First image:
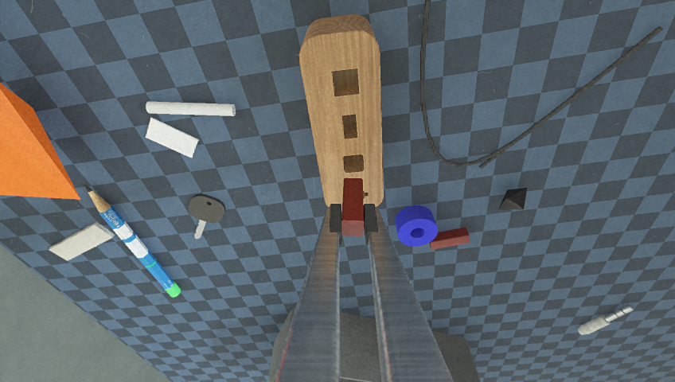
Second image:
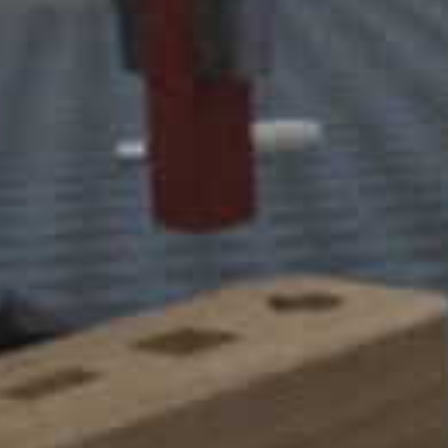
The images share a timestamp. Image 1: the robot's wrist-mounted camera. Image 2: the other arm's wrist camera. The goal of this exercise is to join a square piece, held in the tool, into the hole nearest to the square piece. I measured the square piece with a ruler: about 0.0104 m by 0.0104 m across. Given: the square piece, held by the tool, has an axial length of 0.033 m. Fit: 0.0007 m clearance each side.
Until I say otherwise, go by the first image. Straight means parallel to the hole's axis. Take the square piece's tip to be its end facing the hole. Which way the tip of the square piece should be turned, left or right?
It should be turned to the left.
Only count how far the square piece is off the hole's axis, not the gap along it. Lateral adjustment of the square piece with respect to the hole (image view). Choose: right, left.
Right
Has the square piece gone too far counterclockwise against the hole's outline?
No
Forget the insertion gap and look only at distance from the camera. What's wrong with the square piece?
Too far from the camera.
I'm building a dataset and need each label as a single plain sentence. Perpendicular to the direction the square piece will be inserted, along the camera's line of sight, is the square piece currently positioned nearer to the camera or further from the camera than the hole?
It is positioned further from the camera.
